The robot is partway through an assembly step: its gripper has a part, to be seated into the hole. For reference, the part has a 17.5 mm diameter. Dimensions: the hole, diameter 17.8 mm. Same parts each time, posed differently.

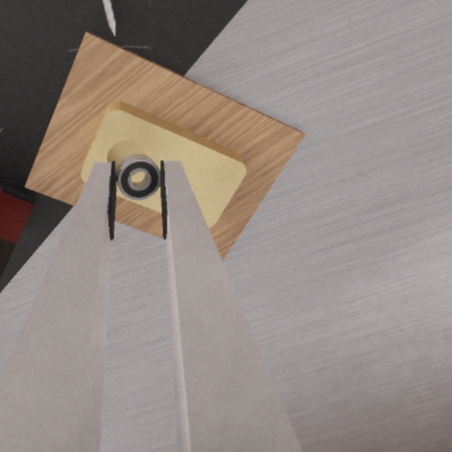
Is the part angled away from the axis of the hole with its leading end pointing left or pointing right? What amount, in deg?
9° left
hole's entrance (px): (126, 158)
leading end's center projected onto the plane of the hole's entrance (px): (137, 152)

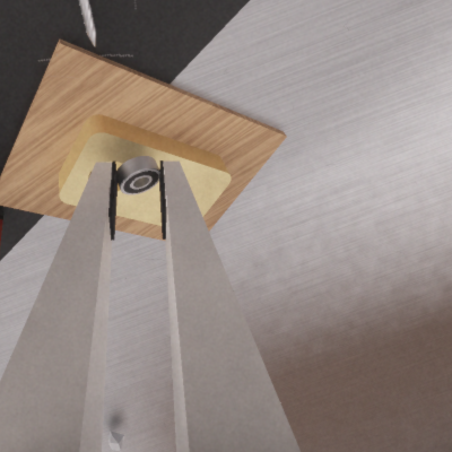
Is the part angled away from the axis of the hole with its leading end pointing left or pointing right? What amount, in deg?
8° left
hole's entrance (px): (109, 177)
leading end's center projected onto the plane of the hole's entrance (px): (133, 160)
